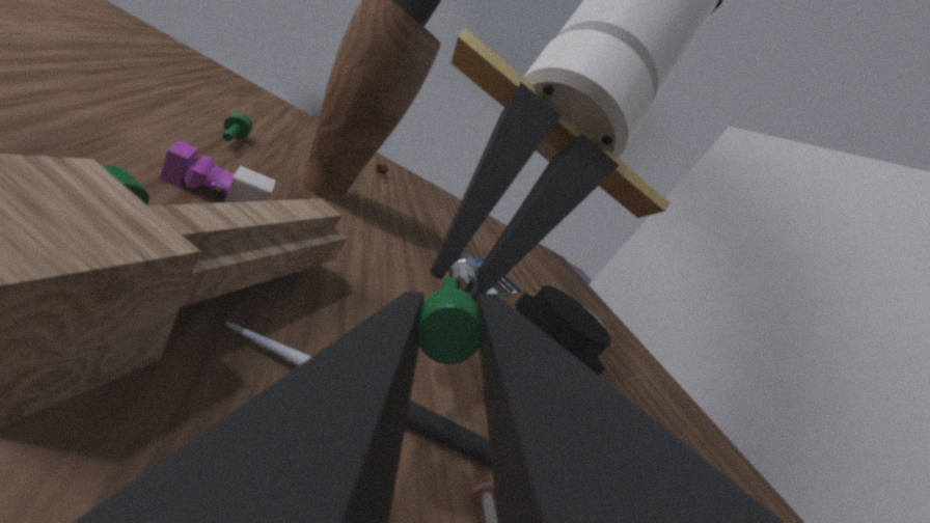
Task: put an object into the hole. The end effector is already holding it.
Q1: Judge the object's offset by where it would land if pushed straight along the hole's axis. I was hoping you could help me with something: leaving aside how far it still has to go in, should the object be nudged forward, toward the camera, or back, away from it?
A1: back
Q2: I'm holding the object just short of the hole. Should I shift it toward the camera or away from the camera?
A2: I should shift it away from the camera.
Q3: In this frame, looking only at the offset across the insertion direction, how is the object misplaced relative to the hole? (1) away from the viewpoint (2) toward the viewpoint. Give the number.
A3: 2
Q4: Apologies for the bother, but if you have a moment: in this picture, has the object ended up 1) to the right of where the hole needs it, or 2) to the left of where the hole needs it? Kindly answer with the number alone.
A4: 2
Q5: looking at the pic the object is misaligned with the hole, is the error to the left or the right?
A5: to the left
